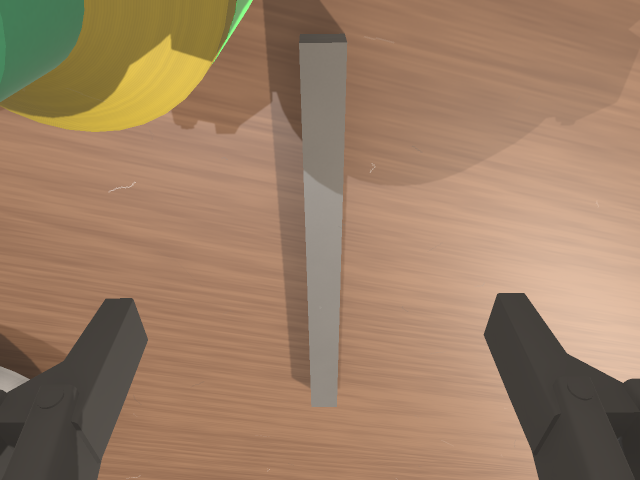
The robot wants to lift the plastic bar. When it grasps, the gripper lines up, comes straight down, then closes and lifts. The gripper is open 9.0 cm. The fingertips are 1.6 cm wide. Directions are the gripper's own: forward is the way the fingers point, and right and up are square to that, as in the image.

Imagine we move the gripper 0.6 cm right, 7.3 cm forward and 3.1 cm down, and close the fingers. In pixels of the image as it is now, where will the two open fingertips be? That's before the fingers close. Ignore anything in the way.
(225, 242) and (432, 240)

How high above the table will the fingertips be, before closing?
2.0 cm

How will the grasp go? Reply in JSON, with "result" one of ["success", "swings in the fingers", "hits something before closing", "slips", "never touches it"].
{"result": "never touches it"}

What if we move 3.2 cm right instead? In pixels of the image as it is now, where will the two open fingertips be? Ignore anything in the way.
(265, 318) and (612, 313)
